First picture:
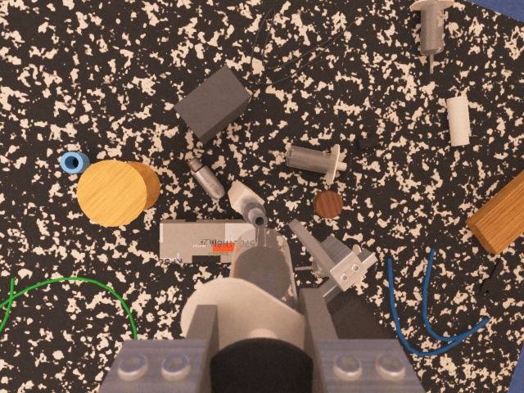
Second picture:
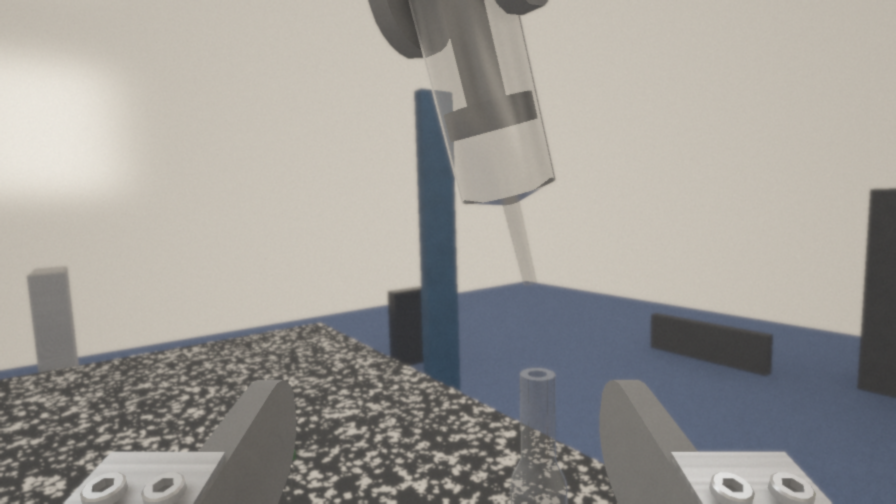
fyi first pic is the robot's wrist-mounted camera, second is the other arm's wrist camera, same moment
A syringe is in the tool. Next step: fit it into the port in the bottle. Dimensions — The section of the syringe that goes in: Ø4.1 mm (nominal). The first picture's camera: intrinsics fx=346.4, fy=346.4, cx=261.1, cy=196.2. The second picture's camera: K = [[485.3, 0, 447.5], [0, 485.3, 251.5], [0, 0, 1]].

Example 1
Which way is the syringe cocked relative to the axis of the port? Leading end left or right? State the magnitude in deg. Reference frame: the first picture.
right, 7°
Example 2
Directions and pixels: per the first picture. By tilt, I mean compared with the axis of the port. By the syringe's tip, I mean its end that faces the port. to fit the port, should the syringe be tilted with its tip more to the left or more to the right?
left
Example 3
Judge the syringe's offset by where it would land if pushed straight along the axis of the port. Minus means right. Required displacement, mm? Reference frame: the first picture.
-1.7 mm
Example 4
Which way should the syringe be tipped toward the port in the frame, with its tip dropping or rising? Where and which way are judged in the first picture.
dropping
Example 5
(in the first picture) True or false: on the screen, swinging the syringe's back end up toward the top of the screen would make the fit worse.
False
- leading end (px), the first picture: [261, 229]
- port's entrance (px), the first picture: [259, 221]
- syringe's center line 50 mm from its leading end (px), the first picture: [261, 292]
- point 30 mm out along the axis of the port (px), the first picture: [267, 232]
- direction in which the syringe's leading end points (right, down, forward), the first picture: [0.00, -0.32, 0.95]
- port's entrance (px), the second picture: [537, 373]
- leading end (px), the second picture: [530, 282]
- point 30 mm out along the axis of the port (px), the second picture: [536, 251]
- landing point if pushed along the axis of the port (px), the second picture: [531, 372]
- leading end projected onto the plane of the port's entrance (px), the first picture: [256, 221]
